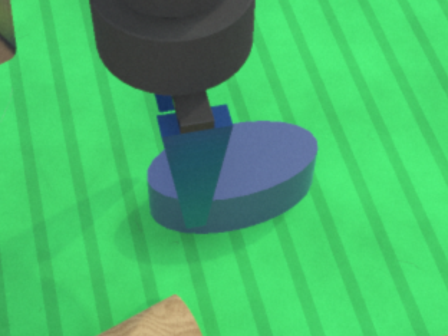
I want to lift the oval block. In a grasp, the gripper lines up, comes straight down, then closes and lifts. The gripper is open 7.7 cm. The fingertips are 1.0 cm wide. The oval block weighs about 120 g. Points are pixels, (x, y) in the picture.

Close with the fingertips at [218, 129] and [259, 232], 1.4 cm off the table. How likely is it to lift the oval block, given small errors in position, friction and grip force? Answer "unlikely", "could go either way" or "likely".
likely
